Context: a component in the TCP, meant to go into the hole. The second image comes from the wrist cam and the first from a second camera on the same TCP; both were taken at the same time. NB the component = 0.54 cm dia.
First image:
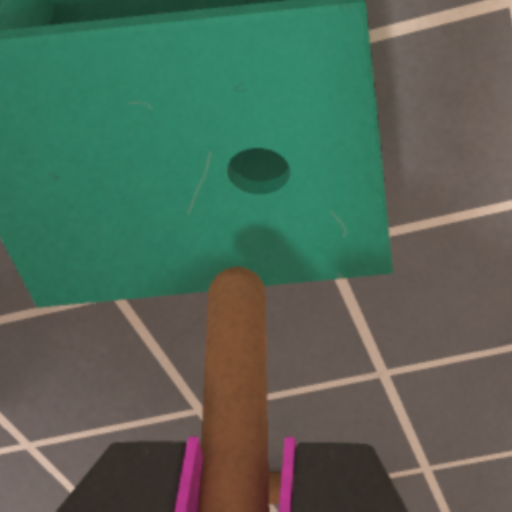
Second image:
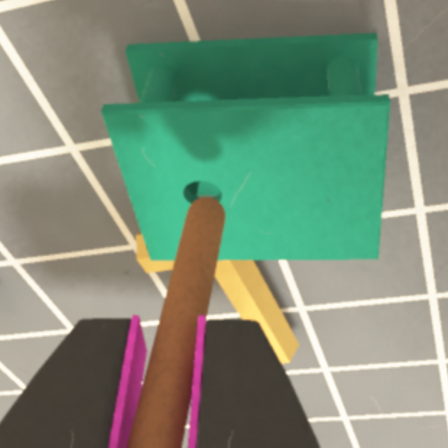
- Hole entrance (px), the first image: (258, 171)
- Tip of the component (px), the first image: (237, 274)
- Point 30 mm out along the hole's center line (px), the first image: (238, 452)
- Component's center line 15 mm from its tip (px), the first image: (235, 410)
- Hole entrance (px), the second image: (202, 194)
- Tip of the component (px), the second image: (209, 202)
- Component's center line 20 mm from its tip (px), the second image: (179, 333)
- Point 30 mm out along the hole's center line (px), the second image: (171, 384)
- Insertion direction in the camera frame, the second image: [0.06, -0.63, 0.77]
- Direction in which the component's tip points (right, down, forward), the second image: [0.12, -0.63, 0.77]
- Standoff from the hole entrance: 7.3 mm
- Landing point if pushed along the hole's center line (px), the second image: (214, 165)
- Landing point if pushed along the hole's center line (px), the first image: (242, 220)
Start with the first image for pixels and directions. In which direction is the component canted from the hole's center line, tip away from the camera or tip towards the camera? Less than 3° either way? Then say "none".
none
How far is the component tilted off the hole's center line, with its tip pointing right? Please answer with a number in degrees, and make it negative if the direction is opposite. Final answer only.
-3
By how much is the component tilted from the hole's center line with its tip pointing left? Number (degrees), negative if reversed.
3
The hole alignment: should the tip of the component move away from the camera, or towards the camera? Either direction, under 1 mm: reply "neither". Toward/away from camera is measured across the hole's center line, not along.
Towards
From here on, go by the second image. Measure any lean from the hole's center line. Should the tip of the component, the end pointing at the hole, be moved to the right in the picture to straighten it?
No
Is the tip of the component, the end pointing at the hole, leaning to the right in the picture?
Yes
